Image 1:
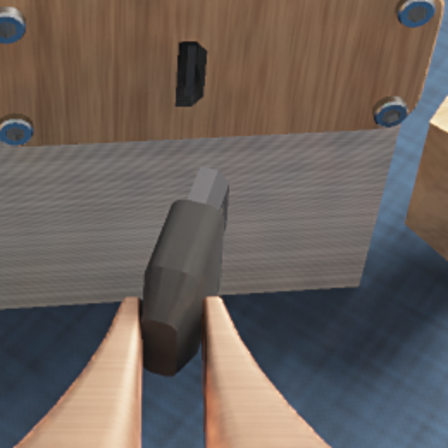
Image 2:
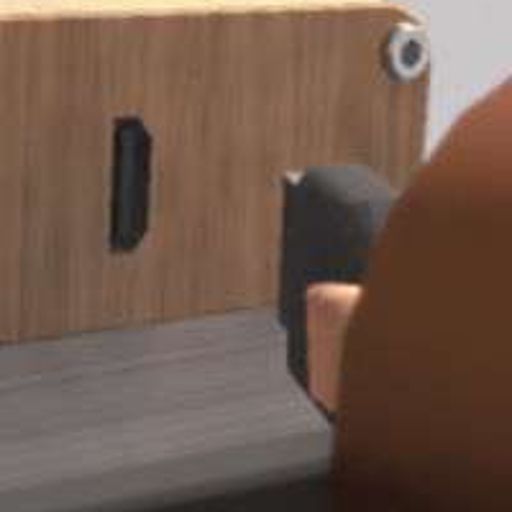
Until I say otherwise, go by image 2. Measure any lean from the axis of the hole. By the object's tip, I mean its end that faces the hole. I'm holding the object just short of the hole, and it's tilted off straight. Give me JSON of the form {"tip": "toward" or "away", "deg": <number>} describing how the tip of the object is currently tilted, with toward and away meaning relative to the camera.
{"tip": "away", "deg": 21}
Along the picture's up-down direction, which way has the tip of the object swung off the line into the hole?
Upward
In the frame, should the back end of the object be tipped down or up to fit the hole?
up
